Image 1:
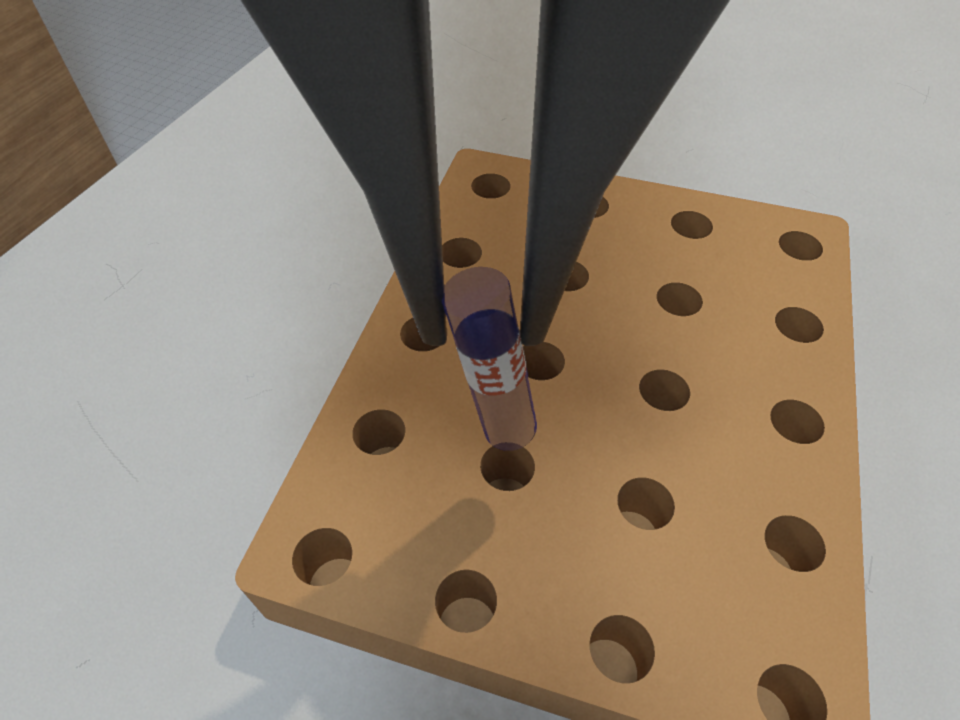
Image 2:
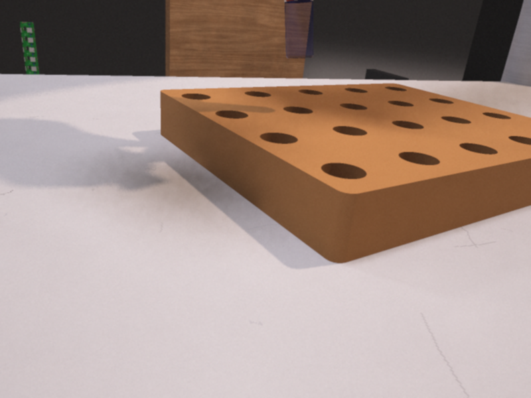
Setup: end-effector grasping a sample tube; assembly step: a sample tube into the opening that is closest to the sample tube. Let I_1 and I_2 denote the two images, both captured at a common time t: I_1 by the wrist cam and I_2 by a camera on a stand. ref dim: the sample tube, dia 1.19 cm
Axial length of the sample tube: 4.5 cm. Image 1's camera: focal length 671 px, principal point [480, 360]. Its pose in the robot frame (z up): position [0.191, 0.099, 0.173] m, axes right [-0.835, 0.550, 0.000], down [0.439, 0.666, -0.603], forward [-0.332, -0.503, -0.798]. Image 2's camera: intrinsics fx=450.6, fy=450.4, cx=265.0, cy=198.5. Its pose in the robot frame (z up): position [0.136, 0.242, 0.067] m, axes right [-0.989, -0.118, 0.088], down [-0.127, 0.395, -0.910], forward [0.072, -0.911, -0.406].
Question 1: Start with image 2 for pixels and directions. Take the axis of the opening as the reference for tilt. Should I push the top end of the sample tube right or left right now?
Right
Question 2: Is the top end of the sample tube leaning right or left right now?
Left
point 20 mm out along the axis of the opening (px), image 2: [303, 65]
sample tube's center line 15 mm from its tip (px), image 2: [299, 20]
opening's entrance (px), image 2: [298, 110]
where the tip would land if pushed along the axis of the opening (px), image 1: [507, 477]
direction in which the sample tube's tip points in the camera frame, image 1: [0.17, 0.60, 0.79]
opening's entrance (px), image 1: [507, 466]
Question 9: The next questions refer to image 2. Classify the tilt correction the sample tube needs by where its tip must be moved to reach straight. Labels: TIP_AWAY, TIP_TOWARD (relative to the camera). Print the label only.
TIP_AWAY
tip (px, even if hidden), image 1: [510, 429]
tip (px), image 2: [299, 58]
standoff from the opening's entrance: 23 mm
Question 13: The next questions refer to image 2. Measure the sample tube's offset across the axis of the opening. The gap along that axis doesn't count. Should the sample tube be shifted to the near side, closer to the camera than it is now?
No
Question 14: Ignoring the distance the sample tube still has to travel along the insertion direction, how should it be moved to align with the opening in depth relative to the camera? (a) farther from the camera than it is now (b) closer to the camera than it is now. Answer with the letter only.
a
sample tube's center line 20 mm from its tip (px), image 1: [497, 377]
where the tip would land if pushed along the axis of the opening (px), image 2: [293, 110]
